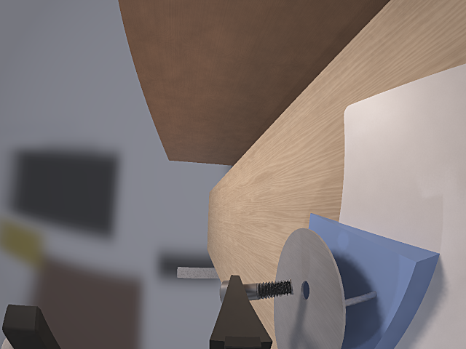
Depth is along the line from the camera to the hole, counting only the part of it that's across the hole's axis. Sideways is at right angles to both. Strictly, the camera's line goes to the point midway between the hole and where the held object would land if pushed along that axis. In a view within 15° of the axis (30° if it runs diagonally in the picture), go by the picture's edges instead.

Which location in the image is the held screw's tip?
(292, 286)

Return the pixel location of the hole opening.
(305, 290)

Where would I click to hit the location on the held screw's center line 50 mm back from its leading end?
(234, 293)

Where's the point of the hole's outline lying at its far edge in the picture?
(301, 290)

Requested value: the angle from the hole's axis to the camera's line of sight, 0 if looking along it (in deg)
66°

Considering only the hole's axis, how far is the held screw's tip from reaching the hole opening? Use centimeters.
1.1 cm

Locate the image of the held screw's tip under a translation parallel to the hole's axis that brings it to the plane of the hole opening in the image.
(304, 285)

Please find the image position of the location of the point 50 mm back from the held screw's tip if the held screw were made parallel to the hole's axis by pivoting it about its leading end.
(231, 287)

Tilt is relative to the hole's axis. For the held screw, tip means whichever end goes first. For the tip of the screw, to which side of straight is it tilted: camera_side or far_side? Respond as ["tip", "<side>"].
["tip", "camera_side"]

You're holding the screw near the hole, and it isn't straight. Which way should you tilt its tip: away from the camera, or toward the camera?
away

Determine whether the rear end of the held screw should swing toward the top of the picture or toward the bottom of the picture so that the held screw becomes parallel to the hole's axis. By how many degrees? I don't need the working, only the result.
Up, 6°

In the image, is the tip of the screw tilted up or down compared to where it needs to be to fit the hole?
up

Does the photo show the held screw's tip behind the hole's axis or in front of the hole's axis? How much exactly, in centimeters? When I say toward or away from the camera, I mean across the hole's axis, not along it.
Behind, 0.2 cm

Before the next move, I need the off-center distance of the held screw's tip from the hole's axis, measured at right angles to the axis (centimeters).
0.5 cm
